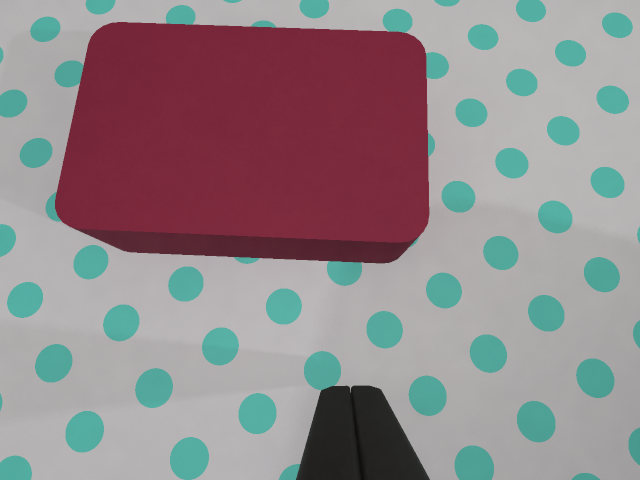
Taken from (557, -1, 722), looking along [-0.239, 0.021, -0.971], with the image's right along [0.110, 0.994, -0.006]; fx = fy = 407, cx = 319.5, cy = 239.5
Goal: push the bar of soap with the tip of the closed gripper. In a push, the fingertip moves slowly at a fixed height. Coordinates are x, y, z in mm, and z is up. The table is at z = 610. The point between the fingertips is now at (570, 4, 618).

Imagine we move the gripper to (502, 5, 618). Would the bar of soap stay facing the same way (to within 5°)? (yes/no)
no

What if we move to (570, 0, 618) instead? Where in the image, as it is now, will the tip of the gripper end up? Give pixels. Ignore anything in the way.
(332, 395)

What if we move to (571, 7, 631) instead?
(370, 401)

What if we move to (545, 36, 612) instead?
(452, 281)
